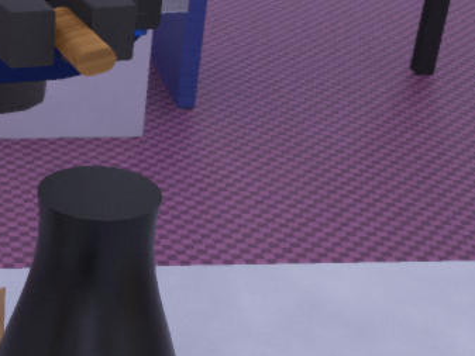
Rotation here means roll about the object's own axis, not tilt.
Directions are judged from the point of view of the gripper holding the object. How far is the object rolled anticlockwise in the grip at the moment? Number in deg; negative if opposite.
-11.2
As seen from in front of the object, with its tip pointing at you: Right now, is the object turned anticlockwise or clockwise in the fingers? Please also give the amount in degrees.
anticlockwise, 11.2 deg
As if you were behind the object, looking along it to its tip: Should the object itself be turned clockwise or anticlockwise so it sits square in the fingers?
anticlockwise
